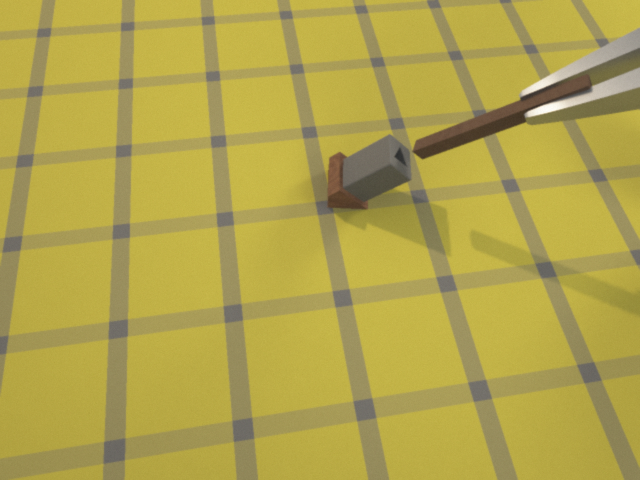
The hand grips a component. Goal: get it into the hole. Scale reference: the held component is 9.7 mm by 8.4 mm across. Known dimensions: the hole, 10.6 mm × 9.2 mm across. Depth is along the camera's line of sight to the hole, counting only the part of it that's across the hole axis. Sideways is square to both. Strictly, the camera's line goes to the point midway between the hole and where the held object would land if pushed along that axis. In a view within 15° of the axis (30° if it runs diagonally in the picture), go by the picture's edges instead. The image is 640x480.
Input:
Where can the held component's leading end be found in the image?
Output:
(415, 150)
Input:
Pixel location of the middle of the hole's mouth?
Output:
(400, 156)
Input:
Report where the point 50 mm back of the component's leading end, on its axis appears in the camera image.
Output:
(523, 110)
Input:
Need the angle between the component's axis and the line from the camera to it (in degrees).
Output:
67°
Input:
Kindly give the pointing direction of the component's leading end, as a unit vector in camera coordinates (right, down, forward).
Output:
[-0.77, 0.23, 0.59]
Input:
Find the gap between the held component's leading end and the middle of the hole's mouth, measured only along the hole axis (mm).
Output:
7 mm
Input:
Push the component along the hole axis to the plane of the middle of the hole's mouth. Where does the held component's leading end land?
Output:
(403, 157)
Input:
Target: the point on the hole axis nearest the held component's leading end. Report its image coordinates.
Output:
(413, 150)
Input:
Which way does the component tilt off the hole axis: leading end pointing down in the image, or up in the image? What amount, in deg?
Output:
up, 6°
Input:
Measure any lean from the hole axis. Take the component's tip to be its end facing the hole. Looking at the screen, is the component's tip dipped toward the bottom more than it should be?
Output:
No
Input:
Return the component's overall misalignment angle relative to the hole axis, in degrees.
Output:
6°
